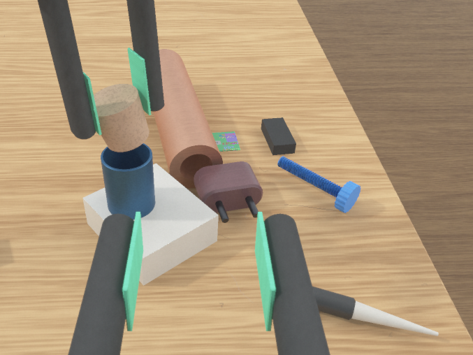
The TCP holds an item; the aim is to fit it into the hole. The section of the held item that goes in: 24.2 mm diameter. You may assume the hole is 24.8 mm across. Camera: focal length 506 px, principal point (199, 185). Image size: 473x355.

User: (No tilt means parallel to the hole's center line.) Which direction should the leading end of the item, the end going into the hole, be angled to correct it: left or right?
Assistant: left

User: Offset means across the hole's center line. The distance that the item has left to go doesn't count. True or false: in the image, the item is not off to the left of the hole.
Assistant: True

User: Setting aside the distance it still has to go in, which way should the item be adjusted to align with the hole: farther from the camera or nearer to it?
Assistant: Farther
